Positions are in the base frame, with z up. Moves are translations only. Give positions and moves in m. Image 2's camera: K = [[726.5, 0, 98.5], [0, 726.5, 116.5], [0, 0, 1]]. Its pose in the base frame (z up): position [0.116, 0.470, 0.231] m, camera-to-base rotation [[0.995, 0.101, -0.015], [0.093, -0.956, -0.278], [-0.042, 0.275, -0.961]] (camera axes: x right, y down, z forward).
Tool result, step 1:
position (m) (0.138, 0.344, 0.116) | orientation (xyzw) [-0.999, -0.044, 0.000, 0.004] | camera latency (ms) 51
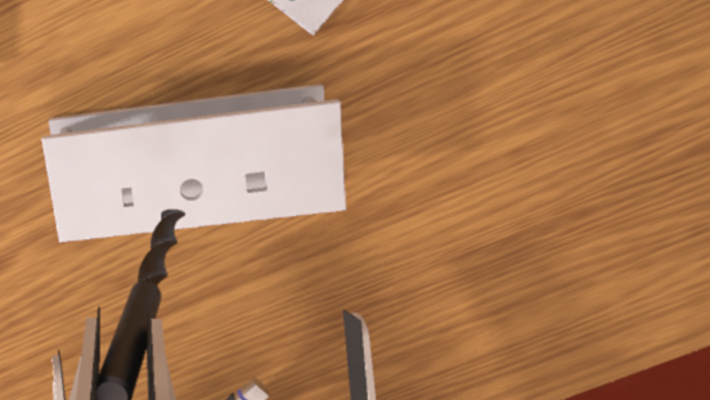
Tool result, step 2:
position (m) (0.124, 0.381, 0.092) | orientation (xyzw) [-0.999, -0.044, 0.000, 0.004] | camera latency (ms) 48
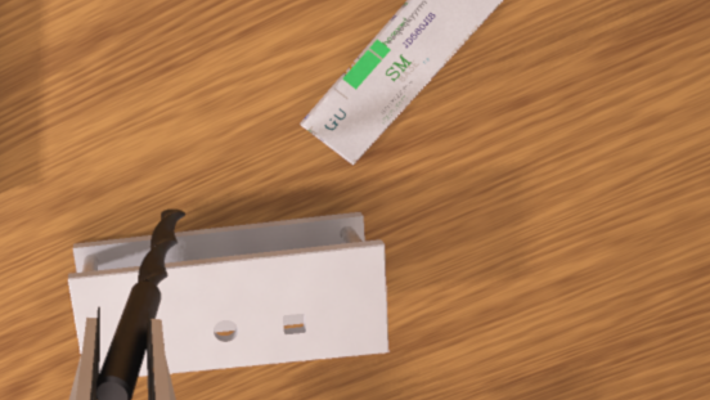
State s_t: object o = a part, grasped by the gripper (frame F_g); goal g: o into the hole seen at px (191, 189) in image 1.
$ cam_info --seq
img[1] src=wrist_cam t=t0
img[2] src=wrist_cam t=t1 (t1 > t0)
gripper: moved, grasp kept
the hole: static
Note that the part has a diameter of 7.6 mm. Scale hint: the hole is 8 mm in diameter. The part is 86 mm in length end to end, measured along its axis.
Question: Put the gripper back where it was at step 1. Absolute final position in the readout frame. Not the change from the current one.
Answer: (0.138, 0.344, 0.116)
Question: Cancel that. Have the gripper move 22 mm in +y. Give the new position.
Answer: (0.124, 0.403, 0.092)
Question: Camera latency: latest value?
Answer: 48 ms
